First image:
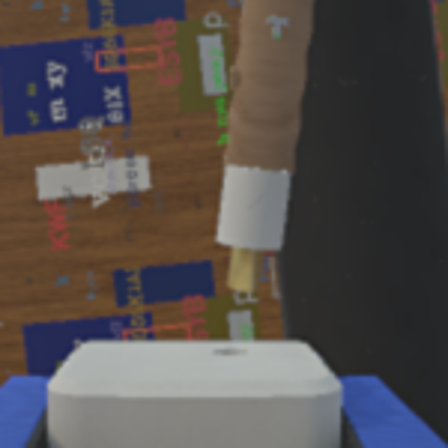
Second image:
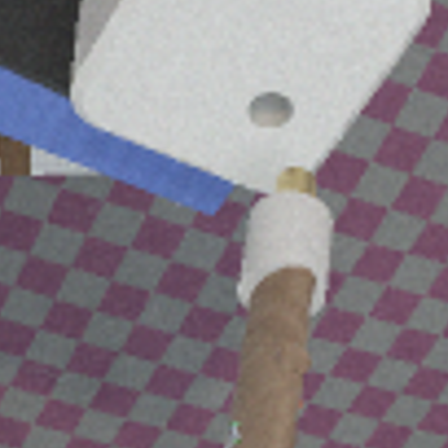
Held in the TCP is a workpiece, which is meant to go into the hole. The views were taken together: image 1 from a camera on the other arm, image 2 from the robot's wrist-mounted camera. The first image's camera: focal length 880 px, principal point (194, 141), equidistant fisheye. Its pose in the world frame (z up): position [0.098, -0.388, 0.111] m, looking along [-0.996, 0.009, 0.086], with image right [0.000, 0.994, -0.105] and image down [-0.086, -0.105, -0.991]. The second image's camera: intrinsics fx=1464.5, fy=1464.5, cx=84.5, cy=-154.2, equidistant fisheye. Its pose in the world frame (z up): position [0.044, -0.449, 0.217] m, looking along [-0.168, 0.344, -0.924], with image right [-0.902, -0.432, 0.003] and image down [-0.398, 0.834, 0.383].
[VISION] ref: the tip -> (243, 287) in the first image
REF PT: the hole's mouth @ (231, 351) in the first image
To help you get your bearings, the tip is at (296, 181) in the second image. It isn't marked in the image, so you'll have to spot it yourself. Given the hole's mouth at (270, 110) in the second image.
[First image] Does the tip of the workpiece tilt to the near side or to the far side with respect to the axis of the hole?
far side
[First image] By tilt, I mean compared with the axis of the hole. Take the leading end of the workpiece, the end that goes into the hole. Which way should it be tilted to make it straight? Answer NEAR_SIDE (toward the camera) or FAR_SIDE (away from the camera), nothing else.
NEAR_SIDE
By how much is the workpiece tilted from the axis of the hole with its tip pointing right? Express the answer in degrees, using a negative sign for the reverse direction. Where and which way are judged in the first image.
-7
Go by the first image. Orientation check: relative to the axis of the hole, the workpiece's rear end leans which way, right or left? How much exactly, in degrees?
7° right
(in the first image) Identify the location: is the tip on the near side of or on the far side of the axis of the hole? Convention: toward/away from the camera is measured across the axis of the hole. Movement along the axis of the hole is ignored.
far side
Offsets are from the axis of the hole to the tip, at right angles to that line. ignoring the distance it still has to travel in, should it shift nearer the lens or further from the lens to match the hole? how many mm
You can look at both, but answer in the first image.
nearer the lens, 4 mm
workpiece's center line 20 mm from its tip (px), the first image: (264, 125)
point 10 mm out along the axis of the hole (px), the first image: (231, 268)
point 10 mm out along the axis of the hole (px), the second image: (275, 175)
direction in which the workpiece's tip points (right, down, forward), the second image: [0.20, -0.51, 0.84]
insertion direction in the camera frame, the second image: [0.06, -0.46, 0.89]
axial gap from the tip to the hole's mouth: 7 mm
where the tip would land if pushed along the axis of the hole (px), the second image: (292, 133)
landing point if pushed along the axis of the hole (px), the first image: (243, 346)
